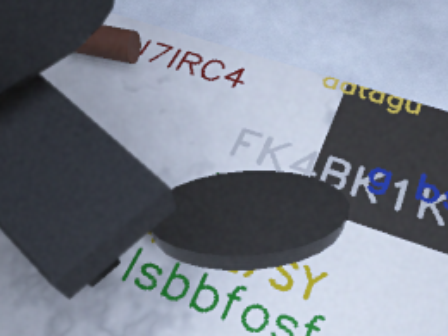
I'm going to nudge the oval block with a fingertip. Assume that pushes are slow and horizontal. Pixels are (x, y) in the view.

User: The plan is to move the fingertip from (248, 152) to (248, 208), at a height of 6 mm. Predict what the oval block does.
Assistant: It slides along with almost no turn.
